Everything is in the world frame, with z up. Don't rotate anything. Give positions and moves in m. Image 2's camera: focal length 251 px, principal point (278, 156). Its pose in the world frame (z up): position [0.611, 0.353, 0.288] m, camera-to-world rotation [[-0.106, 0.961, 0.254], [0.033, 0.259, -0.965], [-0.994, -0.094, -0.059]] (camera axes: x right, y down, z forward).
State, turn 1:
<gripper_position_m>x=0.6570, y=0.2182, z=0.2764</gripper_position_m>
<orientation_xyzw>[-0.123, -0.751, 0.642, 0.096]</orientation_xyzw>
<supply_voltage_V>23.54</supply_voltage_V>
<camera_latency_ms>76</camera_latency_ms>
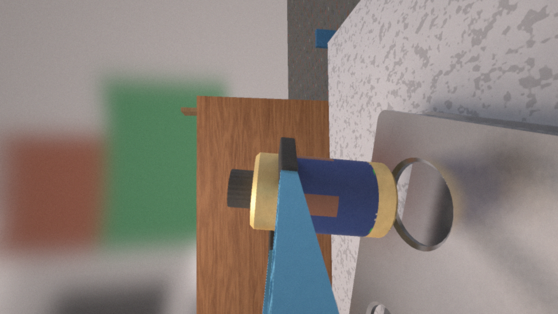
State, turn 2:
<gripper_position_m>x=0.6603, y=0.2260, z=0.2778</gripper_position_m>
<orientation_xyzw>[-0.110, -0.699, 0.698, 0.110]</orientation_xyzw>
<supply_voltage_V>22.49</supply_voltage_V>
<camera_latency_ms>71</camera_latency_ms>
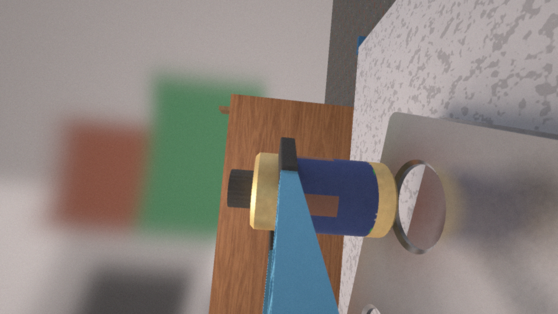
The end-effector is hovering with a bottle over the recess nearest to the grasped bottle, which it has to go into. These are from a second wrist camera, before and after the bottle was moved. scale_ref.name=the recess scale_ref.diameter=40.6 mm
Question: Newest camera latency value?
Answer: 71 ms

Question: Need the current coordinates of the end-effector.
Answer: x=0.6603, y=0.2260, z=0.2778

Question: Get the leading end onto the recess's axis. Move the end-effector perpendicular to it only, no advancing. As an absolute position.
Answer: x=0.6564, y=0.2391, z=0.2778
